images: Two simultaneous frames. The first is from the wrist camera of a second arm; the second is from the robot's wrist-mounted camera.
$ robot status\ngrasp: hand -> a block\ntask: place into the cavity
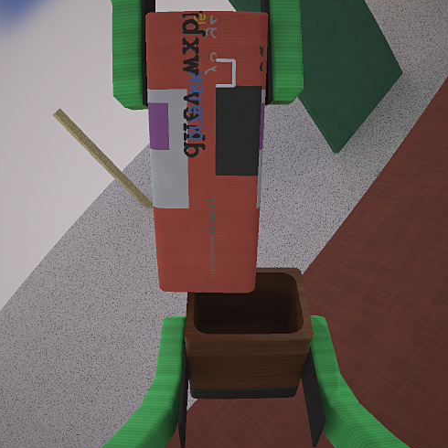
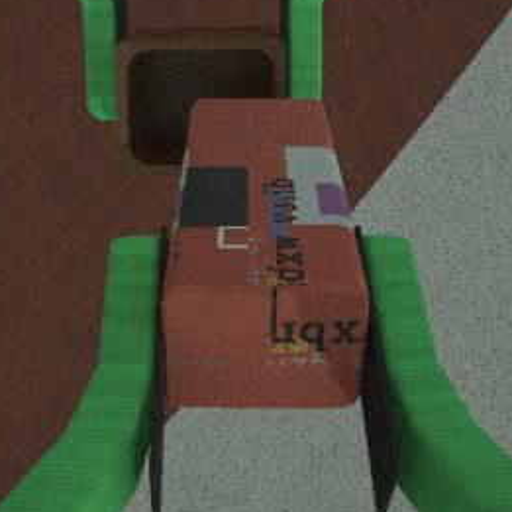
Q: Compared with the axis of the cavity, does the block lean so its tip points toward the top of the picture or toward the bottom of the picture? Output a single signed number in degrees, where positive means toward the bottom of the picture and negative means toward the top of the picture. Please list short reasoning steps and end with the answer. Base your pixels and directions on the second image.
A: Tip at (257, 143)
50 mm back along its center line: (263, 349)
If it were straight, that would be at (266, 257)
The difference has a component of 95.5 px toward the bottom of the picture
At about 10.1 px/mm, that's 95.5 / 10.1 = 9.5 mm
Its tail end leans asin(9.5 / 50) = 11° that way, so its tip points toward the top of the picture
=> -11
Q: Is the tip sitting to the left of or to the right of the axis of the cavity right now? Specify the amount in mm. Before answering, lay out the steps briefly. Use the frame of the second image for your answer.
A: Tip at (257, 143), cavity at (201, 108)
Gap along the axis ≈ 3.2 mm
Pushed straight in, it lands at (257, 139)
Its miss has a component of 56.3 px to the right
Scale that way ≈ 6.8 px/mm
Offset = 56.3 / 6.8 = 8.3 mm
=> 8.3 mm right
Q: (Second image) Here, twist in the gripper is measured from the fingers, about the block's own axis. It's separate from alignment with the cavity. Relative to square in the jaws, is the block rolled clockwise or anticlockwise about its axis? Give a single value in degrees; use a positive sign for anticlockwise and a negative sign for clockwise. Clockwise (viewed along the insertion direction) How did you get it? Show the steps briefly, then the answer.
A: Across its tip, its midline runs from (192, 143) to (323, 143)
Square in the fingers, that would run from (192, 142) to (323, 144)
So it's rolled about 1° anticlockwise
=> 1
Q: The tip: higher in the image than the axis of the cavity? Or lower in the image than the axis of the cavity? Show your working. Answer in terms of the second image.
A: Tip at (257, 143), cavity at (201, 108)
Gap along the axis ≈ 3.2 mm
Pushed straight in, it lands at (257, 139)
Its miss has a component of 30.7 px toward the bottom of the picture
Scale that way ≈ 6.71 px/mm
Offset = 30.7 / 6.71 = 4.6 mm
=> Lower
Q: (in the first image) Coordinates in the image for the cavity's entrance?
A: (247, 301)
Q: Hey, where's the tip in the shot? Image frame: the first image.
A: (207, 273)
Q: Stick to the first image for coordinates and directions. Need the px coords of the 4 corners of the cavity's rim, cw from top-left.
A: (195, 272), (294, 272), (305, 333), (192, 334)
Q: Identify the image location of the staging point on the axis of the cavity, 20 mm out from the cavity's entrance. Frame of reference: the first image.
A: (253, 223)
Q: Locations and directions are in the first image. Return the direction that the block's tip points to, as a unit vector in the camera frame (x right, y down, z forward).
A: [-0.01, 0.87, 0.48]
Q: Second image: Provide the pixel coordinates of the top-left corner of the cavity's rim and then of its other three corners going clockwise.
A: (125, 50), (275, 48), (275, 164), (129, 165)
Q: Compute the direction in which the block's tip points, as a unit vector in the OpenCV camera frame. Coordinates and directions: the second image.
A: [0.07, -0.29, 0.95]
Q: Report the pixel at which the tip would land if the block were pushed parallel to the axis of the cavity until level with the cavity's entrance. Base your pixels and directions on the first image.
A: (207, 284)
